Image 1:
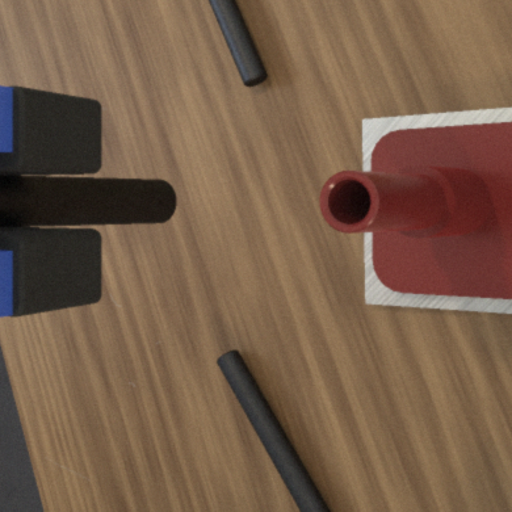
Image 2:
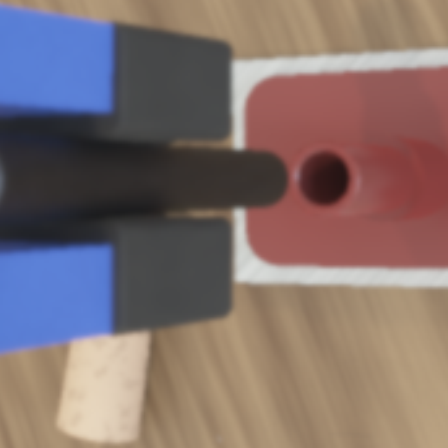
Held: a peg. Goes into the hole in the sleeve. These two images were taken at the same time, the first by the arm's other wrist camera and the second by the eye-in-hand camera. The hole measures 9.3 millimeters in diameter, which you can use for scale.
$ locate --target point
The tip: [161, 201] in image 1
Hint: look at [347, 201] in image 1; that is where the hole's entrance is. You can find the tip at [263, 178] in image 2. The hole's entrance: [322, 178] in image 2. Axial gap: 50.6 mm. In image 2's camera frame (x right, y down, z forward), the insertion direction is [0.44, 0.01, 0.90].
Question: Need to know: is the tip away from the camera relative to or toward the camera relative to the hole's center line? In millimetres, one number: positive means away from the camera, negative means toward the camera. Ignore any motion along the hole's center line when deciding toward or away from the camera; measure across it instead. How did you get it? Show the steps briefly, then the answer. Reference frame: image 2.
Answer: Image 2: tip at [263, 178], hole at [322, 178]
Image 1: tip at [161, 201], hole at [347, 201]
Let g be the gap along the axis, d the offset away from image 2's camera, and s the offset downward in image 2
s ≈ 0.1 mm
In image 2 it looks 7.7 mm out along the axis: 0.33 g + 0.95 d = 7.7
In image 1 it looks 30.6 mm out along the axis: 0.44 g - 0.9 d = 30.6
Solving: g = 50.3 mm, d = -9.4 mm
Final answer: -9.4
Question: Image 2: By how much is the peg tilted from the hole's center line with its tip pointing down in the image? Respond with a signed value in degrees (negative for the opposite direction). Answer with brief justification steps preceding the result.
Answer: Tip at [263, 178]
50 mm back along its center line: [78, 178]
If it were straight, that would be at [64, 178]
The difference has a component of 0.0 px down in the image
At about 10.74 px/mm, that's 0.0 / 10.74 = 0.0 mm
Its tail end leans asin(0.0 / 50) = 0° that way
Final answer: 0
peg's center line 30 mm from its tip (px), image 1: [33, 201]
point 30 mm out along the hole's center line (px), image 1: [271, 201]
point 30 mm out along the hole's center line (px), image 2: [256, 178]
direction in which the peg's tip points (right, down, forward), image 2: [0.41, 0.01, 0.91]
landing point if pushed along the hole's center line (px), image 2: [375, 179]
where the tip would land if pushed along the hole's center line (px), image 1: [306, 201]
